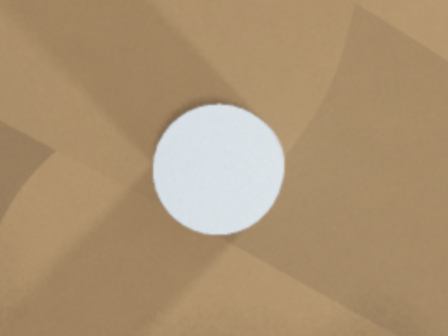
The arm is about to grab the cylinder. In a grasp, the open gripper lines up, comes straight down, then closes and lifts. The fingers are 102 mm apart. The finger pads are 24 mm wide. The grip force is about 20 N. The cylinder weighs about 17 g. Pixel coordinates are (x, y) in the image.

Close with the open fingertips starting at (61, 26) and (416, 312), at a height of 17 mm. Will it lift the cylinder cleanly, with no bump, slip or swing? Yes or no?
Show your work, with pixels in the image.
Way in: clear.
The fingers overlap it by 18 mm from their tips.
Width at the pads: 26 mm
Once gripped, the pads press on it head-on.
Weight: about 17 g
Center of mass: (224, 167), 3 mm horizontally from the middle of where it's gripped
The pads can hold that.
Answer: Yes
